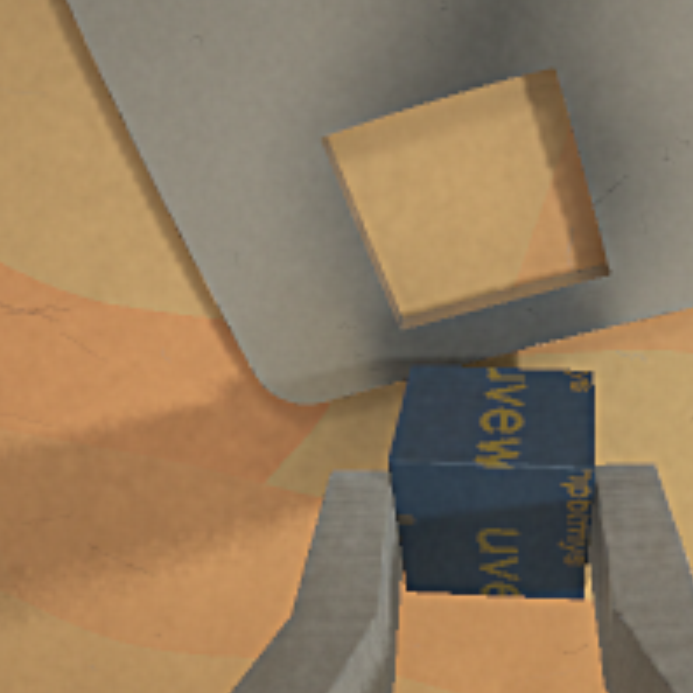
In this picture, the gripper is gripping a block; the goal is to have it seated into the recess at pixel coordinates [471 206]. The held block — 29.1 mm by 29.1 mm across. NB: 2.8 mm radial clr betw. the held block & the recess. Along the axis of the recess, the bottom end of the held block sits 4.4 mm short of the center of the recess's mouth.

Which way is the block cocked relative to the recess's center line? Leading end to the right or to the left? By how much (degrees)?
5.4° right
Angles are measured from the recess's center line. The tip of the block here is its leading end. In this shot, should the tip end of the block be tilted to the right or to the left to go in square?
It should be tilted to the left.
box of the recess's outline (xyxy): [319, 67, 611, 330]
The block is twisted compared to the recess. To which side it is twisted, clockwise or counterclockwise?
Clockwise
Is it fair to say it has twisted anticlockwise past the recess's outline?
No
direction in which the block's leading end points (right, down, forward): [0.06, -0.68, 0.73]
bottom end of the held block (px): (503, 436)
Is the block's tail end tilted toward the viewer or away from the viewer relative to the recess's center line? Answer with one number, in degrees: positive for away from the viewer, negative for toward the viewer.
1.7
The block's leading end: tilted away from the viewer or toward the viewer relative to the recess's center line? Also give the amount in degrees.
1.7° toward
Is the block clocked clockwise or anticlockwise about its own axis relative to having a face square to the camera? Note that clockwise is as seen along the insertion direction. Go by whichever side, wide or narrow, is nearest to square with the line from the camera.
anticlockwise
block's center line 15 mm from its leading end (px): (496, 498)
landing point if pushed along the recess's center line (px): (502, 420)
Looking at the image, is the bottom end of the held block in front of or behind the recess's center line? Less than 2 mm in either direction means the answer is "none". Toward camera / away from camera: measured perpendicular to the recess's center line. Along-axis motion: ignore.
behind
